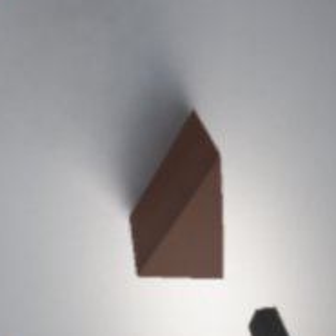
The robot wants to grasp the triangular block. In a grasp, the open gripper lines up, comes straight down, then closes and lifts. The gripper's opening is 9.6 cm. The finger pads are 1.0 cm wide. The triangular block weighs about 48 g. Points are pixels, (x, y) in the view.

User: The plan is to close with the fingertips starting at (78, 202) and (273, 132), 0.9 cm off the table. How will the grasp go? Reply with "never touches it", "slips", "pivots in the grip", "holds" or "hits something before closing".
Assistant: holds
